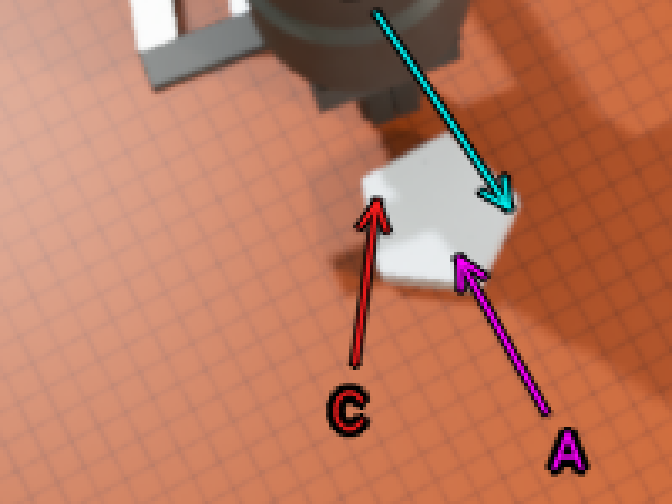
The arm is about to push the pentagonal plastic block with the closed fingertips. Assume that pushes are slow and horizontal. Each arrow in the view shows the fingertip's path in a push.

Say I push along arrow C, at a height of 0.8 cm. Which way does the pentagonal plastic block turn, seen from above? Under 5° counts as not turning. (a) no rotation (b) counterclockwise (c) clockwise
c

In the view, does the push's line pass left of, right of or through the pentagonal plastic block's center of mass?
Left of it

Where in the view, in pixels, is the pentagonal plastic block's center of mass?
[438, 218]

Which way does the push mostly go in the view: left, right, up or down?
up

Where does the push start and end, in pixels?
From [354, 364] to [376, 202]
